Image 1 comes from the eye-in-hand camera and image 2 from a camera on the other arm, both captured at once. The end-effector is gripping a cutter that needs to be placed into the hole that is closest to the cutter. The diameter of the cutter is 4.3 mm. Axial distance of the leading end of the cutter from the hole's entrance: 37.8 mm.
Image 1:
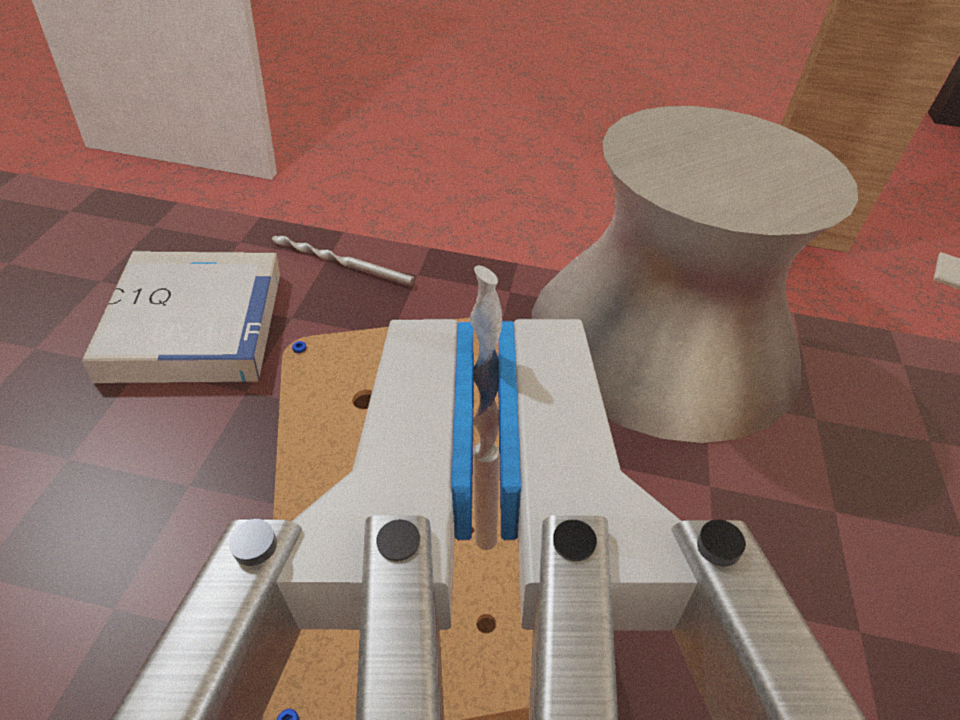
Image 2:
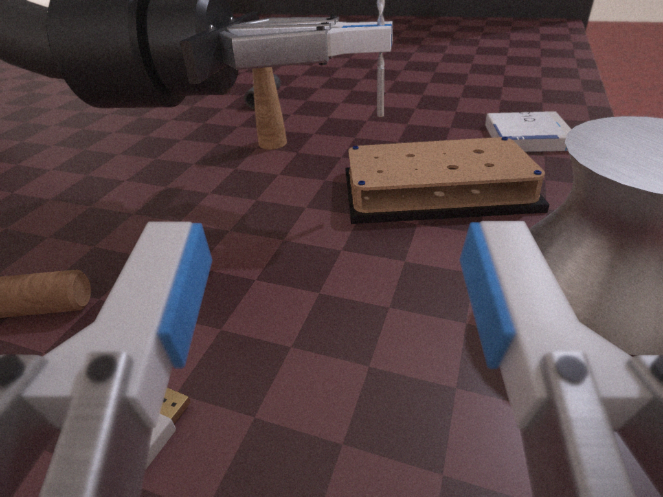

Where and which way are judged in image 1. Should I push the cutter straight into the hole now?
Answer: Yes. It's lined up and straight, so guide it straight in.

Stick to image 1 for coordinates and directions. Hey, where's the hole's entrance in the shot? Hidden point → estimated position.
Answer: [486, 623]

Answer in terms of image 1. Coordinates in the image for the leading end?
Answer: [486, 541]

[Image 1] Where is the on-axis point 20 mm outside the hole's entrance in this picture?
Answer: [486, 584]

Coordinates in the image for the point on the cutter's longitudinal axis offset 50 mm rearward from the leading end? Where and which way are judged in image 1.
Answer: [486, 361]

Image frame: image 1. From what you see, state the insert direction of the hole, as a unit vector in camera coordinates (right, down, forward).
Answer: [0.01, 0.70, 0.72]

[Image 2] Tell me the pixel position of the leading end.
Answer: [380, 116]

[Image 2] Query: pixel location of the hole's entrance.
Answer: [380, 171]

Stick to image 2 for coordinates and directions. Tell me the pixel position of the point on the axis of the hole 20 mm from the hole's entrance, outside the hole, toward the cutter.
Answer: [380, 143]

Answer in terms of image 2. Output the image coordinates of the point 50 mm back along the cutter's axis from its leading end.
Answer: [380, 29]

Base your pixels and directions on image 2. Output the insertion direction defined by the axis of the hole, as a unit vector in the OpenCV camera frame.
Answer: [0.06, 0.83, 0.55]

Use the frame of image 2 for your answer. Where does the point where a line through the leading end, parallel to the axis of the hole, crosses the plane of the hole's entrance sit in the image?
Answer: [380, 171]

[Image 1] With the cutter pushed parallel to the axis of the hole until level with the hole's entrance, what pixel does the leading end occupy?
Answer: [486, 623]
